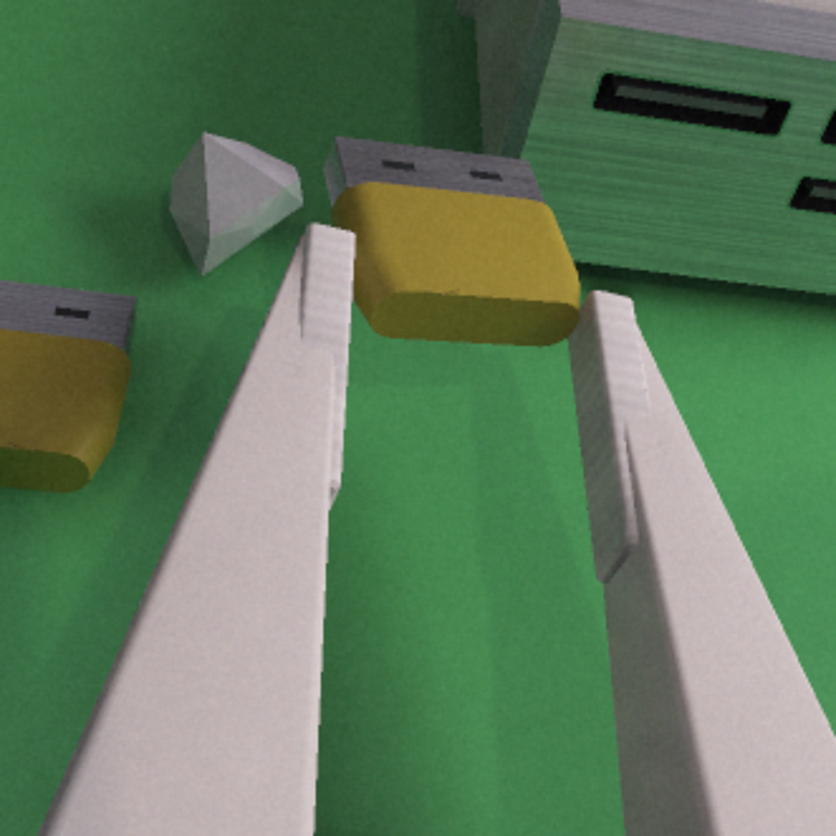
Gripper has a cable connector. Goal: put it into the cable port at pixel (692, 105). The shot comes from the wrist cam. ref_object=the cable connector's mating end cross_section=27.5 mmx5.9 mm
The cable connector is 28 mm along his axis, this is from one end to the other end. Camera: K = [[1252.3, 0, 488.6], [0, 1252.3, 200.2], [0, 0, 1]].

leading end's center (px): (428, 164)
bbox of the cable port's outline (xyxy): [591, 72, 793, 136]
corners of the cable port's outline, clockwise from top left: (603, 72), (793, 101), (777, 136), (591, 108)
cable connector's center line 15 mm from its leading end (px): (453, 243)
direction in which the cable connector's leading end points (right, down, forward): [-0.24, -0.67, 0.70]
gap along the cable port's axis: 12.9 mm
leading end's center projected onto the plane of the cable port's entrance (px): (427, 106)
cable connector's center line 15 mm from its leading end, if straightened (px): (428, 241)
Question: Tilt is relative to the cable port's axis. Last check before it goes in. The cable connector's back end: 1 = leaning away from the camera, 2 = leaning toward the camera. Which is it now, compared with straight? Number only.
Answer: 1
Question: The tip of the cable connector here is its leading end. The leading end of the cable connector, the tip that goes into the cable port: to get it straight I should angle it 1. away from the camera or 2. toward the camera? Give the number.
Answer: 1
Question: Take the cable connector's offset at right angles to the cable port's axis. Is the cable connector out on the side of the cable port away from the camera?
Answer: No
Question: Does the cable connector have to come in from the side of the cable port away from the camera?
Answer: No
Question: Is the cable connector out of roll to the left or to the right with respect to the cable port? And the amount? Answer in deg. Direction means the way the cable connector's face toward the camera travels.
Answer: 8 deg right
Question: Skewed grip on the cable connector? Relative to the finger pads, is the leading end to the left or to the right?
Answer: left
